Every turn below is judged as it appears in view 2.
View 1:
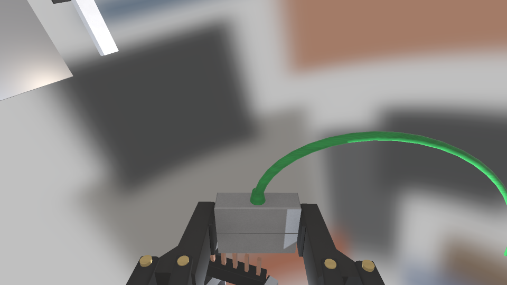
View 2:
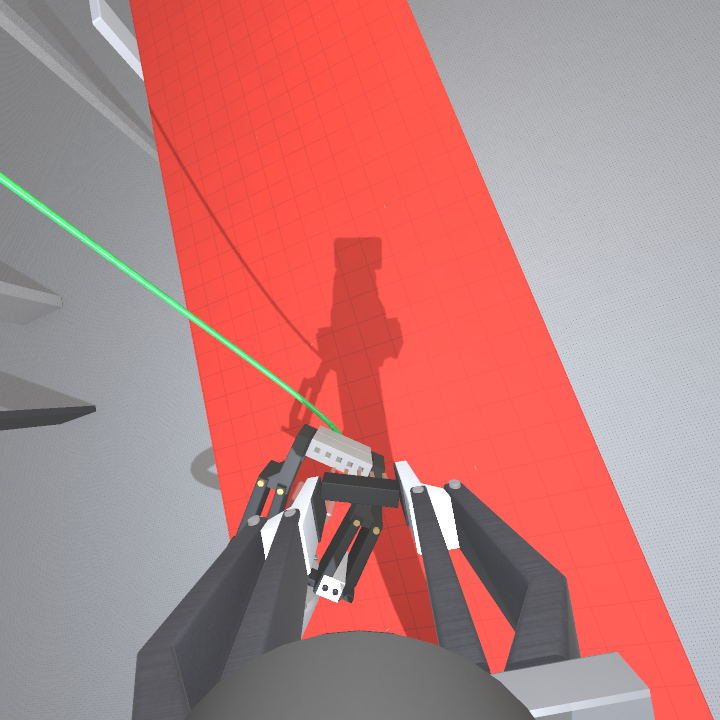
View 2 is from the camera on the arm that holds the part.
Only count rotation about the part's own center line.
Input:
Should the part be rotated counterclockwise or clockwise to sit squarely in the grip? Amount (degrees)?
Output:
counterclockwise, 17°
